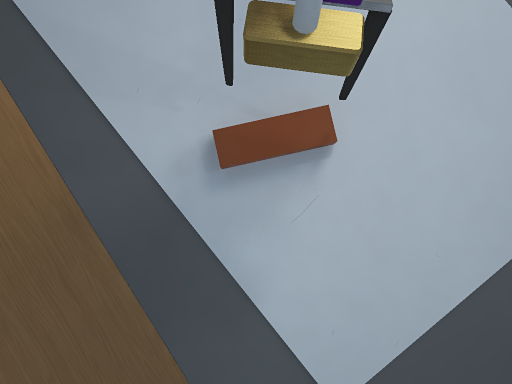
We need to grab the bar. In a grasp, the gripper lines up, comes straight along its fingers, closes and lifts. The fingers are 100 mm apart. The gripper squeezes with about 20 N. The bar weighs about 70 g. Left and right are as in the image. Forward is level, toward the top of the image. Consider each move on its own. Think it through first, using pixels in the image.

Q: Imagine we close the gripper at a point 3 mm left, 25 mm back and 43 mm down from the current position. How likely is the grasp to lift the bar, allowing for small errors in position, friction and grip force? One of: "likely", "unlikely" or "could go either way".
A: Open fingertips: [232, 123] and [325, 135]
Their height above the table: 5 mm
Way in: a finger hits the bar at [333, 124].
Answer: unlikely

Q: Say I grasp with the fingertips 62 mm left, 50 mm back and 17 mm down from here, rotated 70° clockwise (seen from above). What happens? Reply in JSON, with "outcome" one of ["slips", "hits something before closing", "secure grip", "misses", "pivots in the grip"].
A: Open fingertips: [210, 98] and [232, 197]
Their height above the table: 31 mm
Way in: clear.
Between the pads: nothing. They close 16 mm short of it.
Answer: {"outcome": "misses"}

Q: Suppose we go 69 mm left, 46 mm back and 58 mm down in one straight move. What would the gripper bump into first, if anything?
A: Path of the gripper's tip: [285, 91] to [219, 150]
Height above the table: 48 mm to -10 mm
After 55 mm, a finger hits the bar at [295, 130].
Answer: The bar

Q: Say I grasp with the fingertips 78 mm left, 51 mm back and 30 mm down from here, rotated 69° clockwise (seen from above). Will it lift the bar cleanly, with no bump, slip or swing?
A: Open fingertips: [195, 104] and [217, 198]
Their height above the table: 18 mm
Way in: clear.
Between the pads: nothing. They close 7 mm to the side of it.
Answer: No

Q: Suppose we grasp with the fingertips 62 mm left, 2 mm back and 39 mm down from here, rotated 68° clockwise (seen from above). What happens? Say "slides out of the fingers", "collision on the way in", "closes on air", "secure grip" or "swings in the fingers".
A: Open fingertips: [212, 62] and [235, 152]
Their height above the table: 9 mm
Way in: a finger hits the bar at [241, 153].
Answer: collision on the way in

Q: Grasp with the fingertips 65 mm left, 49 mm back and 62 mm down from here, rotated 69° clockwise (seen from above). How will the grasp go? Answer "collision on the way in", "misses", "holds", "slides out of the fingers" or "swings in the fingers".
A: Open fingertips: [212, 111] and [232, 197]
Their height above the table: -14 mm
Way in: a finger hits the table at [220, 105].
Answer: collision on the way in
